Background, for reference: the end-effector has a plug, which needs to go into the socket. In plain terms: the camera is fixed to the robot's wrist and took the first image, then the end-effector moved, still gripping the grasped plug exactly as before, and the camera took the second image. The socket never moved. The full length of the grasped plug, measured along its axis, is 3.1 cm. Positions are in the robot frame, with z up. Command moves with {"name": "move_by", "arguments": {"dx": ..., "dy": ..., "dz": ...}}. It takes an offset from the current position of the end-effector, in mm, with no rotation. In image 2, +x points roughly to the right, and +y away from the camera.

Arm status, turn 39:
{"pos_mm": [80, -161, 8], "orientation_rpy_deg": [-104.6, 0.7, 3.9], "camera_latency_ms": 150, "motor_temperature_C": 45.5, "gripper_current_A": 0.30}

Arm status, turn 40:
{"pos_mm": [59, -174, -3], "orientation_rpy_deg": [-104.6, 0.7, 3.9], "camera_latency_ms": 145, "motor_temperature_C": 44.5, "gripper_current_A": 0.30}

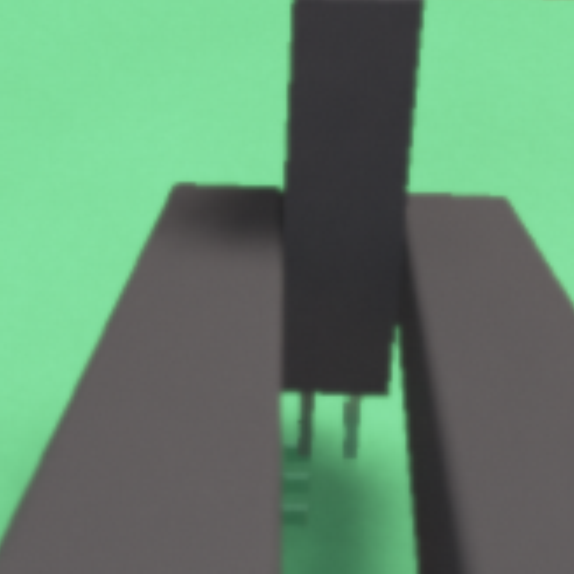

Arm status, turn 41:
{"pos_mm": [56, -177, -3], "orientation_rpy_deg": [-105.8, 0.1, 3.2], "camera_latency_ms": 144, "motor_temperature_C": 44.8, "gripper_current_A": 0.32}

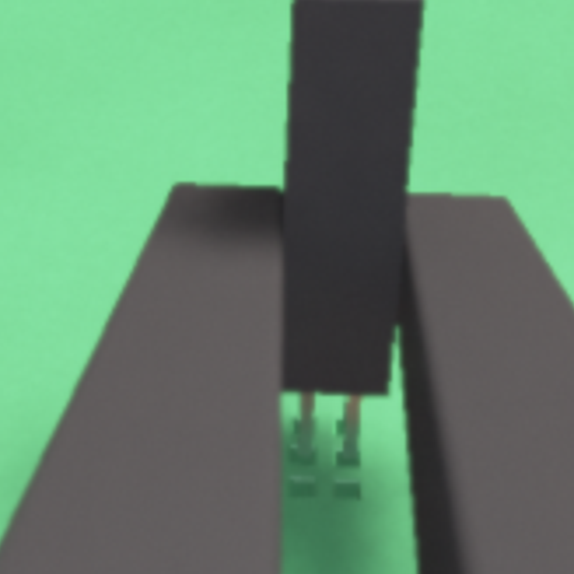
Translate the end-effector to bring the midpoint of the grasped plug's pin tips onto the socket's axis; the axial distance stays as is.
{"name": "move_by", "arguments": {"dx": 0, "dy": 0, "dz": 0}}
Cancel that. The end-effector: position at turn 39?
[80, -161, 8]
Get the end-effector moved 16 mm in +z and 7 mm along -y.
{"name": "move_by", "arguments": {"dx": 0, "dy": -7, "dz": 16}}
